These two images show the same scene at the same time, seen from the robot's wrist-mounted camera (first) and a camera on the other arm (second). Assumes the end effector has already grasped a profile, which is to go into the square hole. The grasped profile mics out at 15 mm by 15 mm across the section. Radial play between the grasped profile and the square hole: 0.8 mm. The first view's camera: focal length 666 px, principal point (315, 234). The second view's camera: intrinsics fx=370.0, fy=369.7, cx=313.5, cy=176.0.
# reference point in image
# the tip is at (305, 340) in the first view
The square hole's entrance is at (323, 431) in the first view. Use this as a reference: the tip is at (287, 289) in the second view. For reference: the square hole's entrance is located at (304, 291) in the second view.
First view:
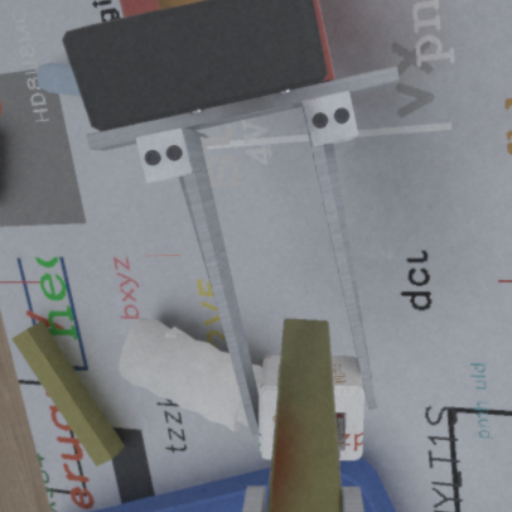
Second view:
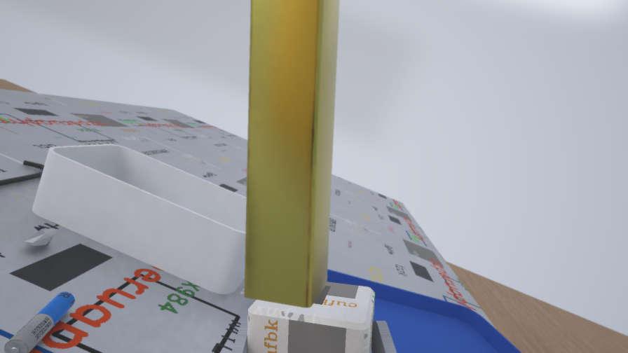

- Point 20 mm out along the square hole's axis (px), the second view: (306, 237)
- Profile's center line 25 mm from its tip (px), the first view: (304, 376)
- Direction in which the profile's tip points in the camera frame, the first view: [-0.01, -0.28, 0.96]

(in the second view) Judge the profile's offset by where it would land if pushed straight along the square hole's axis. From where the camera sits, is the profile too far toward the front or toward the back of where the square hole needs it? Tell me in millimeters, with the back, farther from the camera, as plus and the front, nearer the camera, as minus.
-48.1 mm

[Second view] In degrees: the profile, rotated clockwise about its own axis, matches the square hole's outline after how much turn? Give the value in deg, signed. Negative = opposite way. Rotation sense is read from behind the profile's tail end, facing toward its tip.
-3

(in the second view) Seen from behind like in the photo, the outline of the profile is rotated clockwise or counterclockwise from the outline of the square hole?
clockwise
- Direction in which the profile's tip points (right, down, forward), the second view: [-0.04, 0.99, 0.10]
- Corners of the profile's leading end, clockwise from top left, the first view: (283, 317), (329, 320), (326, 362), (281, 359)
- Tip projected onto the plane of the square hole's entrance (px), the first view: (305, 315)
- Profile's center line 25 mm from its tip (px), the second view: (291, 179)
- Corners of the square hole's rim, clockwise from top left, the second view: (289, 280), (331, 286), (322, 304), (275, 298)
